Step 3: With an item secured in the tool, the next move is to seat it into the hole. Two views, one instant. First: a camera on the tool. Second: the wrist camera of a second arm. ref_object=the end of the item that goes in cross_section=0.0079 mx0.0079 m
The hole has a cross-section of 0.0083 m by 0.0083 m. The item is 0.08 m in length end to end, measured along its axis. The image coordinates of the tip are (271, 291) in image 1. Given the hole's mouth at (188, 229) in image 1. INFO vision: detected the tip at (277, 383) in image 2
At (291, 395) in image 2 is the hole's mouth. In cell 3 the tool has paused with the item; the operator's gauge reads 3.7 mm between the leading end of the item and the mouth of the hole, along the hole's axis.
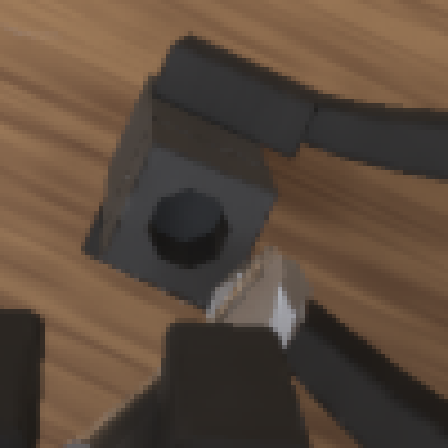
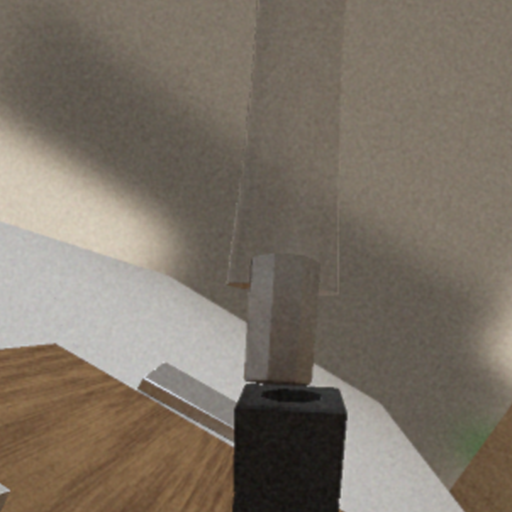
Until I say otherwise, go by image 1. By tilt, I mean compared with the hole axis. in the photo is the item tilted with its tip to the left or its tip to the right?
right
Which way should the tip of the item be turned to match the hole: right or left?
Left
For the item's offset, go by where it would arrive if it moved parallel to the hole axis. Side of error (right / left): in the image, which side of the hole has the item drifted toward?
Right
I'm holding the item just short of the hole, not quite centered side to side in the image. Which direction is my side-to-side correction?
Leftward.
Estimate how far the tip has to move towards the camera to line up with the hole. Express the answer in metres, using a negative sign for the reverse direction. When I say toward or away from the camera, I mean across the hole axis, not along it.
0.0074
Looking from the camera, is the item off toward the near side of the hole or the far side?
Far side
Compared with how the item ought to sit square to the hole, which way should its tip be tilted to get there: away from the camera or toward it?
Toward it
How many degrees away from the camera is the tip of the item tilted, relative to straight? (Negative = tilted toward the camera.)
10°
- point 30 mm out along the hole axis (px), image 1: (200, 320)
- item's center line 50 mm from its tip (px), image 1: (169, 415)
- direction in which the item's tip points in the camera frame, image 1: [0.27, -0.06, 0.96]
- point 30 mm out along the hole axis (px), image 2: (304, 153)
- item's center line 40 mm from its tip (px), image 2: (299, 33)
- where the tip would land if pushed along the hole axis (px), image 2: (275, 412)
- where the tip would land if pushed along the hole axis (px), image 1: (268, 281)
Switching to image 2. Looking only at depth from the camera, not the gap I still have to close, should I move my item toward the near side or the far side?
Toward the far side.
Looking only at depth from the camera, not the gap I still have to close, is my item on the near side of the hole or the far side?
It's on the near side.
